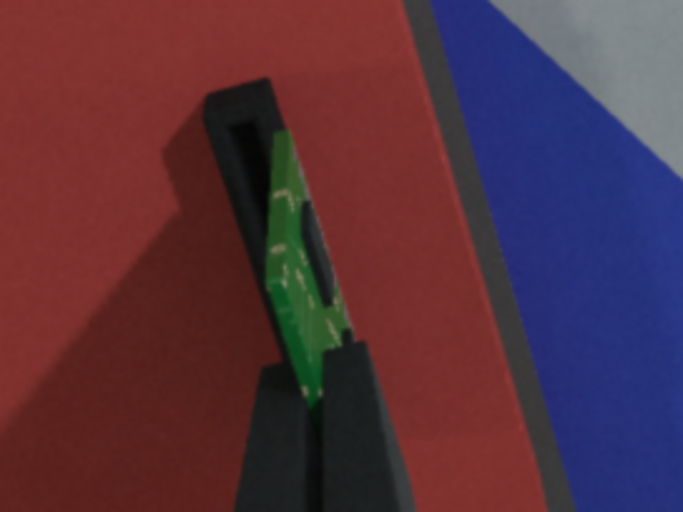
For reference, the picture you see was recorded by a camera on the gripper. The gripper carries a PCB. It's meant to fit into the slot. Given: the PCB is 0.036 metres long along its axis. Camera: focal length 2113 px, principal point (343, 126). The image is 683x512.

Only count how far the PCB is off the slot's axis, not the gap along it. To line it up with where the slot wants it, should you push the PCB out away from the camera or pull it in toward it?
Push out

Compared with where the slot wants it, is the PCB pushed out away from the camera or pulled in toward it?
Pulled in

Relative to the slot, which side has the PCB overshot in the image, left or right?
Right

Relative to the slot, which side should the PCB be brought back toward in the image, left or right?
Left

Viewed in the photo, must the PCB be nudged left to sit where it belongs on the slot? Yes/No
Yes
